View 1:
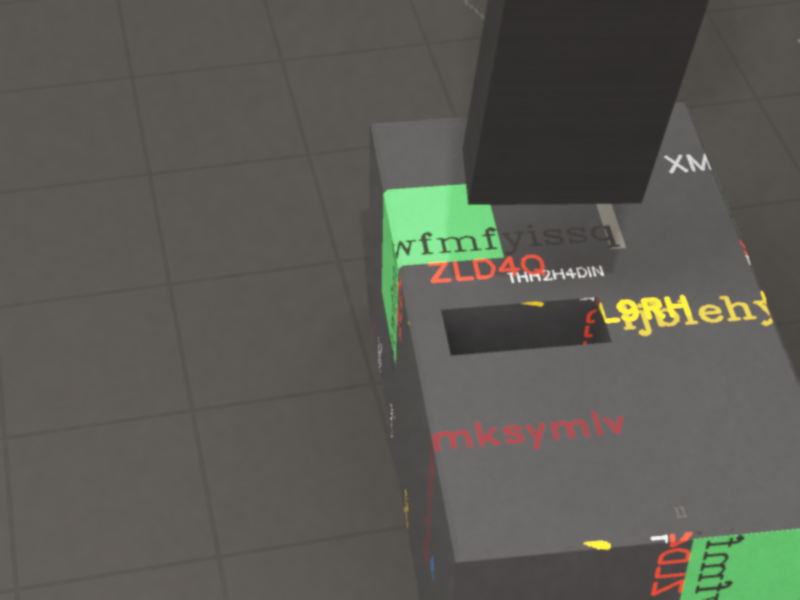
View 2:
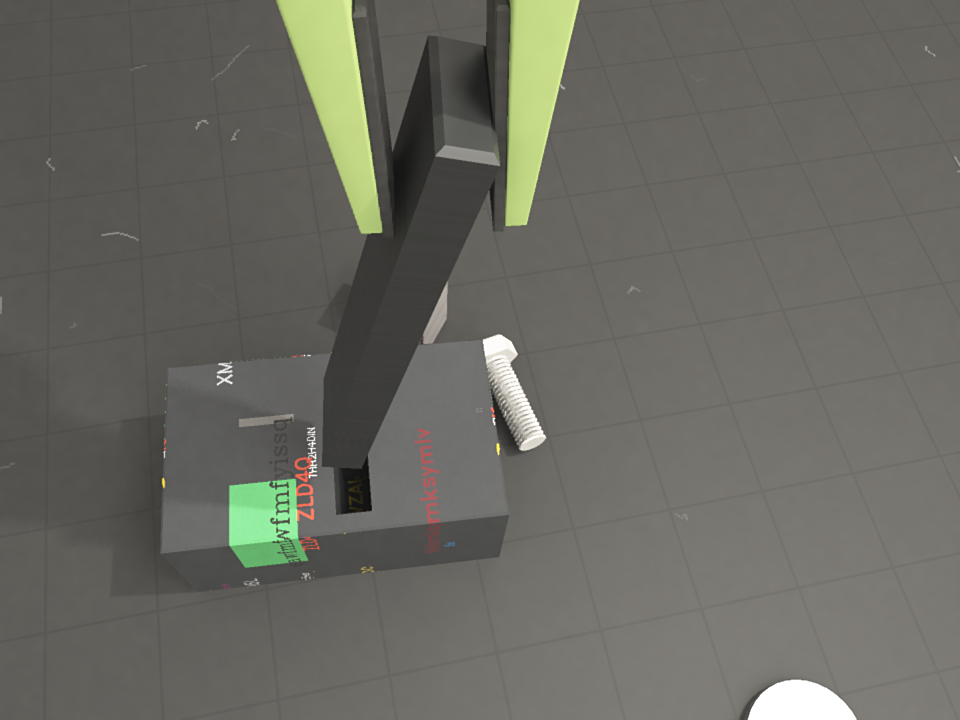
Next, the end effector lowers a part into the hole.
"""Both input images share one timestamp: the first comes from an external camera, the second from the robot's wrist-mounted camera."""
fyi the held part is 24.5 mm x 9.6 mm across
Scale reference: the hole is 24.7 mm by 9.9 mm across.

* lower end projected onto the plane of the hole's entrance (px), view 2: [350, 466]
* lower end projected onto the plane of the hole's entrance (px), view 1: [534, 324]
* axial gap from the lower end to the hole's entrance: 28.9 mm
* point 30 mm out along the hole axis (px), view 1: [541, 176]

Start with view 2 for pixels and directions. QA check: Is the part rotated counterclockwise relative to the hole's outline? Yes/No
No
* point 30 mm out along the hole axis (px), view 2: [341, 428]
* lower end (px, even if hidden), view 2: [341, 424]
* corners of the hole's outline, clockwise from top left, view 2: [331, 432], [365, 428], [372, 511], [336, 514]

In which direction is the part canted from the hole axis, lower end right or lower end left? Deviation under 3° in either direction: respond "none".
left

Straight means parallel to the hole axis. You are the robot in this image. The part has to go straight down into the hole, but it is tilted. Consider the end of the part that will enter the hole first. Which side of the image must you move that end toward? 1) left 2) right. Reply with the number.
2
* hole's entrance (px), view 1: [525, 325]
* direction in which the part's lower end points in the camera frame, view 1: [-0.07, 0.52, 0.85]
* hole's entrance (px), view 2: [351, 470]
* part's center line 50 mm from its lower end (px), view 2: [380, 320]
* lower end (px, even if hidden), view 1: [550, 180]
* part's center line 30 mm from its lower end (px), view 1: [584, 44]

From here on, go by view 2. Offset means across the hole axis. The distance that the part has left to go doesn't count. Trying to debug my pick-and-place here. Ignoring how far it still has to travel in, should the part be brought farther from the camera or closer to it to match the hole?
Closer

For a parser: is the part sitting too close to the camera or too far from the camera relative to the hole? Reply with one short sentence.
It is too far from the camera.
